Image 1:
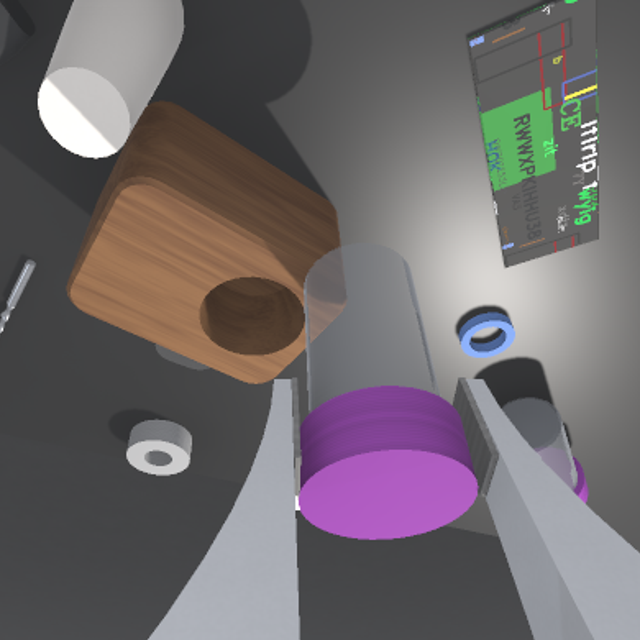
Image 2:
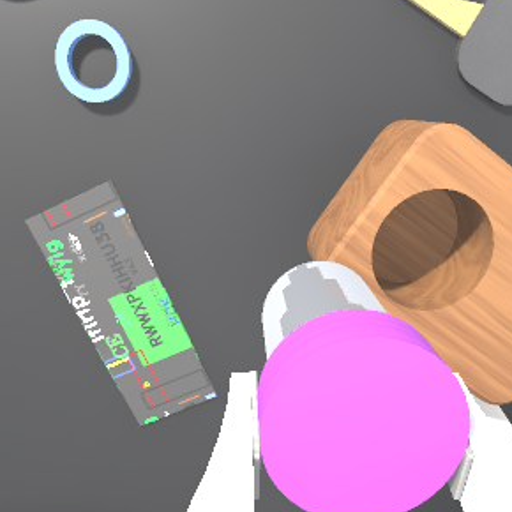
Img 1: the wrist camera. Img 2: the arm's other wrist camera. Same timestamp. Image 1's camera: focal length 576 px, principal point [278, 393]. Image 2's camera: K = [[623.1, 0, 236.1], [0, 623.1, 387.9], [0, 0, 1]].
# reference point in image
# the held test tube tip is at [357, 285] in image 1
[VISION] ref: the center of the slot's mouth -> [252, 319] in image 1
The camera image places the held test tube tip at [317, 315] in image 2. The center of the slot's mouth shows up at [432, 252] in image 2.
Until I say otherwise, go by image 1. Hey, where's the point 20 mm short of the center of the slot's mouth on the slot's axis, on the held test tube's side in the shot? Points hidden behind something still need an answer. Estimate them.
[250, 370]
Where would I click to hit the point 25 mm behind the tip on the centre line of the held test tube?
[366, 354]
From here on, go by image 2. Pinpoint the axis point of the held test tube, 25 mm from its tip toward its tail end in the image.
[331, 350]
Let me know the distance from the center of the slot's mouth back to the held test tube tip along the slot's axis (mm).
3.9
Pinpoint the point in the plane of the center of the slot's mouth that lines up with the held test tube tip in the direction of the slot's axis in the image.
[316, 310]
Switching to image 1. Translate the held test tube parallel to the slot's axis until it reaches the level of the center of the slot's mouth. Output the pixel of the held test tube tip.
[356, 276]
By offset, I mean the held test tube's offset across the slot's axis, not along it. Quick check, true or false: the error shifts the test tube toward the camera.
True
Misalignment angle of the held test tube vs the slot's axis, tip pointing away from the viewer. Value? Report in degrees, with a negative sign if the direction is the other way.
0
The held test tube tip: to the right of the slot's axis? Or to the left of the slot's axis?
Right
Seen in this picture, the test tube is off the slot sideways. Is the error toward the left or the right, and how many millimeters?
Toward the right, 29.1 mm
